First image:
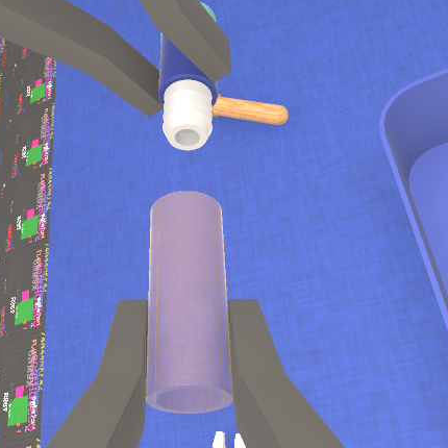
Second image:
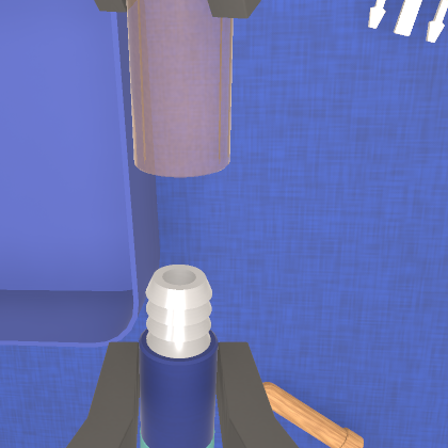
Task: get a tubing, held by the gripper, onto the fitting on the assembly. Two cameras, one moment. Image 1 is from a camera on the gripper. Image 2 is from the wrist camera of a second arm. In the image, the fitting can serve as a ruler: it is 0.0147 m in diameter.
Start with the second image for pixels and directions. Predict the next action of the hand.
It's lined up and straight, so guide it straight on.
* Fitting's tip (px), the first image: (187, 137)
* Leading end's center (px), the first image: (186, 211)
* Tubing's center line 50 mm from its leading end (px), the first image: (189, 400)
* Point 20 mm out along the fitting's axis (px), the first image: (186, 193)
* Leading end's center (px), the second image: (182, 162)
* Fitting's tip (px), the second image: (179, 276)
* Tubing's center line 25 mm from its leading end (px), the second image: (180, 28)
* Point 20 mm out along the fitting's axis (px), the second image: (180, 189)
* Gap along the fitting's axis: 25.8 mm
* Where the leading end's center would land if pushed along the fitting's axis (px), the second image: (180, 275)
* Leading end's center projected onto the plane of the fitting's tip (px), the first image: (187, 138)
